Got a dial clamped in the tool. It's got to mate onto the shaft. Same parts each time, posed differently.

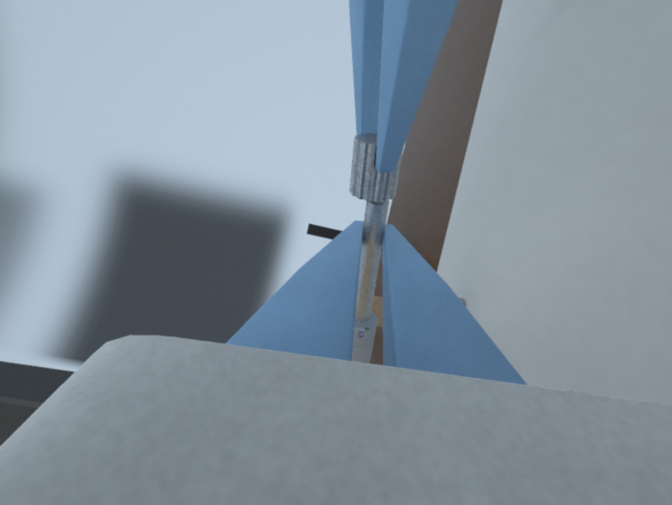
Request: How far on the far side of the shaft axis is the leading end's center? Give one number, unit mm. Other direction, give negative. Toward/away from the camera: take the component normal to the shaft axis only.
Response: -3.4

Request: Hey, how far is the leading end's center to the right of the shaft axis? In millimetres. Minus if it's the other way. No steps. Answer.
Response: -2.2

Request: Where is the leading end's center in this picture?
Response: (372, 192)

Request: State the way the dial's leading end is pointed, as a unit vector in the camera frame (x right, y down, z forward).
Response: [-0.07, 0.85, 0.53]

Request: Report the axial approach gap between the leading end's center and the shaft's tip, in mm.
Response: 2.9 mm

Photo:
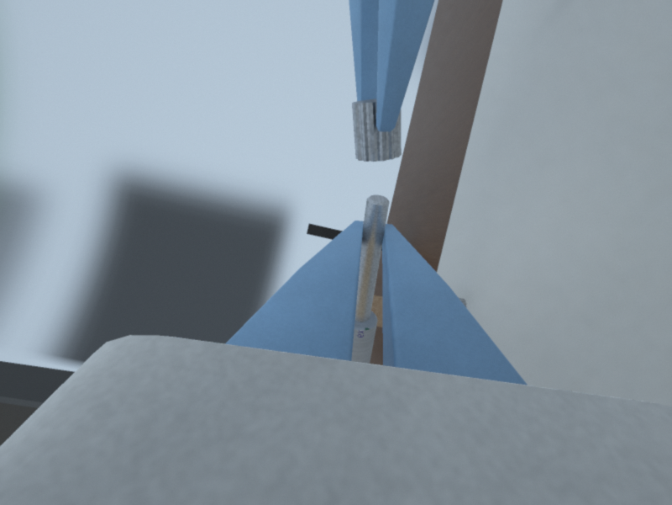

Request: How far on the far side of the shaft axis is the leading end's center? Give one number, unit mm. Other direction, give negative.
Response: +5.2

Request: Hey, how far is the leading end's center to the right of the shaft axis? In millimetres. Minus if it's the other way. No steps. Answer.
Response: -2.0

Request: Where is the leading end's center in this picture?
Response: (378, 156)

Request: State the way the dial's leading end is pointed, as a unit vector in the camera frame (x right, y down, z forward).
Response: [0.10, 0.88, 0.46]

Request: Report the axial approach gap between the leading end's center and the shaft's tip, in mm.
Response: 12.5 mm

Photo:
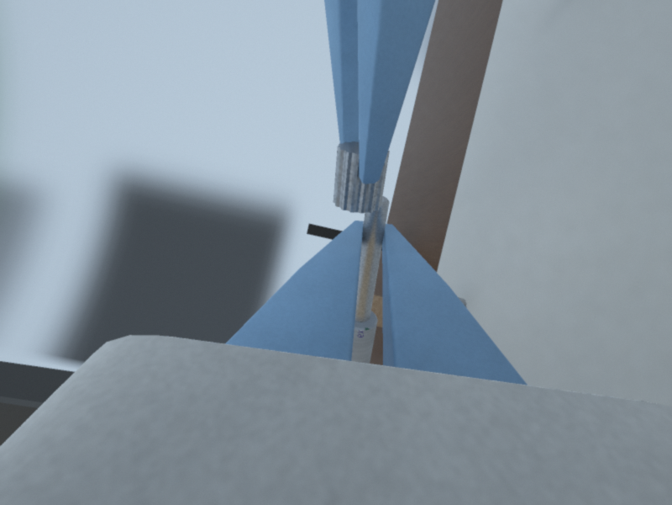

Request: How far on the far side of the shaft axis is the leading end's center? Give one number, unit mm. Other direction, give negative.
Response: -9.5

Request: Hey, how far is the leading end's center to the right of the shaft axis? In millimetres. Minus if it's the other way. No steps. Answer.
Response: -6.6

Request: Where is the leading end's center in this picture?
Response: (357, 203)

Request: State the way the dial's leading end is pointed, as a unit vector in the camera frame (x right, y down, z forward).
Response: [-0.08, 0.85, 0.52]

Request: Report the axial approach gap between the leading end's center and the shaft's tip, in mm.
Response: 1.3 mm

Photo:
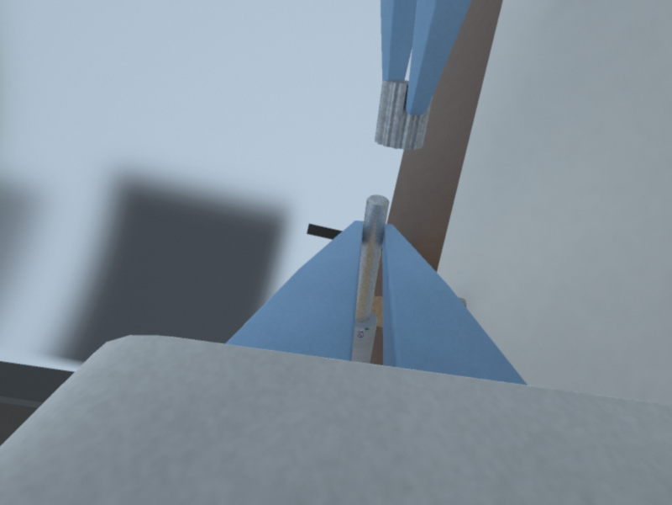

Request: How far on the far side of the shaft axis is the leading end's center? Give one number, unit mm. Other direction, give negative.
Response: +1.7

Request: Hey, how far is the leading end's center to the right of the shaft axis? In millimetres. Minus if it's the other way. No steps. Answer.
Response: +3.6

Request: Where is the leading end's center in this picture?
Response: (398, 143)

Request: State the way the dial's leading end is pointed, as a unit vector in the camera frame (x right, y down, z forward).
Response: [-0.08, 0.85, 0.52]

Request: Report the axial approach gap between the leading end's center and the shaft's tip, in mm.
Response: 18.2 mm

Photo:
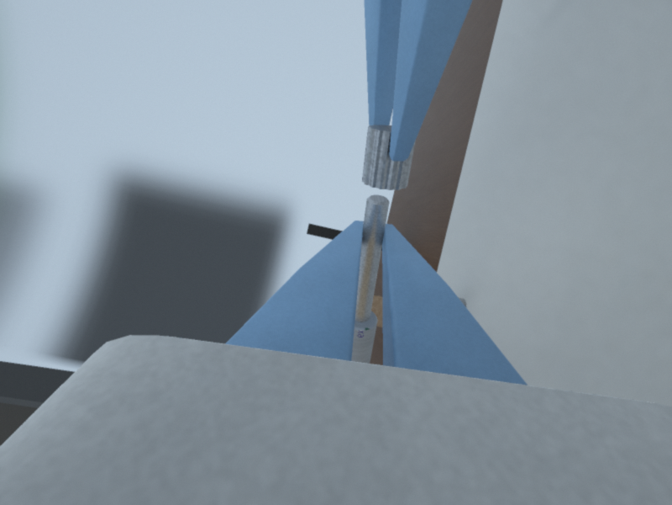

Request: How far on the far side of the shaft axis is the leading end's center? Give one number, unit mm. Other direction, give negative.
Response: +0.3

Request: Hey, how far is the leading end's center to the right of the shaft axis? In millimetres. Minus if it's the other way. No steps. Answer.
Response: +1.2

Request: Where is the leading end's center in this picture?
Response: (384, 183)

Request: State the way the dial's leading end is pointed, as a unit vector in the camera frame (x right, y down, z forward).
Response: [-0.08, 0.88, 0.47]

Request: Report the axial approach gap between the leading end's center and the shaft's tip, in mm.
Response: 5.4 mm

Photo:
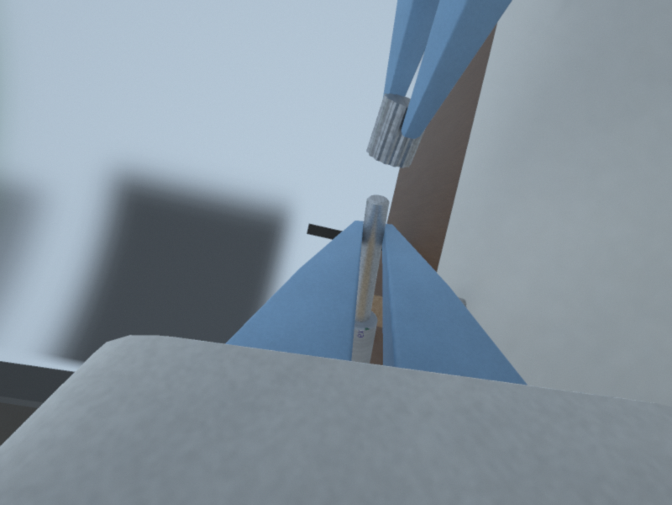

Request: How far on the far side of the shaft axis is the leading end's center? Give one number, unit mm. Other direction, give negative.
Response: +2.0

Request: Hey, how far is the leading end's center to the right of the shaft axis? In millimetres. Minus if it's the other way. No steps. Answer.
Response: +1.2

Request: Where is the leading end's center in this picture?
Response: (388, 157)

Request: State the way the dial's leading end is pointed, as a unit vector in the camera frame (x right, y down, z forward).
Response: [-0.26, 0.77, 0.58]

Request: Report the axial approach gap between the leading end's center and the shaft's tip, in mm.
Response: 13.5 mm

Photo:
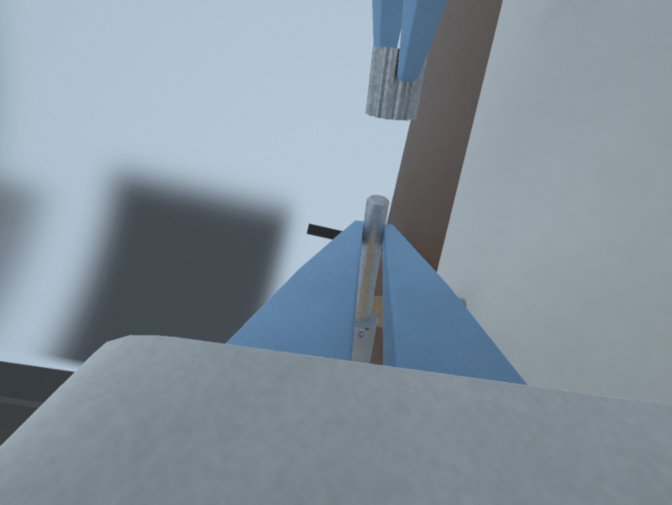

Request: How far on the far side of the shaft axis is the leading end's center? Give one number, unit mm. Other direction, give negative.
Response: +0.1

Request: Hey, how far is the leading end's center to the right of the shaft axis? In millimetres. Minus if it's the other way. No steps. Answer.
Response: -0.1

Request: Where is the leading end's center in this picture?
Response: (390, 115)

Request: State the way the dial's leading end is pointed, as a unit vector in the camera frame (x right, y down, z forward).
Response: [-0.08, 0.85, 0.52]

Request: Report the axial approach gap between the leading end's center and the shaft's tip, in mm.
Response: 26.2 mm

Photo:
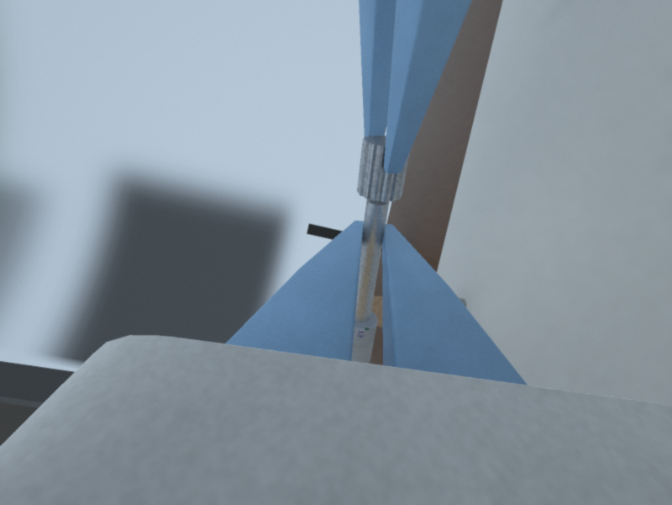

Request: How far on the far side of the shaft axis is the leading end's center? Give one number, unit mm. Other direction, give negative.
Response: 0.0

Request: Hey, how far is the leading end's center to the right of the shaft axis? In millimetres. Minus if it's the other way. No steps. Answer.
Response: 0.0

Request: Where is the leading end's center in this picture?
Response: (379, 193)

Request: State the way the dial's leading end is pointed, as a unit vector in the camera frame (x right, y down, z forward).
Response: [-0.08, 0.85, 0.52]

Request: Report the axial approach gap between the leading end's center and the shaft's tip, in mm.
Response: 1.8 mm
